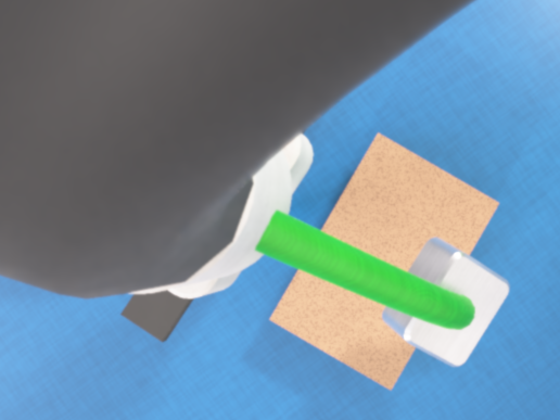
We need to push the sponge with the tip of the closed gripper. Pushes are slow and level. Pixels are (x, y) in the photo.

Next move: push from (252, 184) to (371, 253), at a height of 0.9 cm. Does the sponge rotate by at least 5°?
No
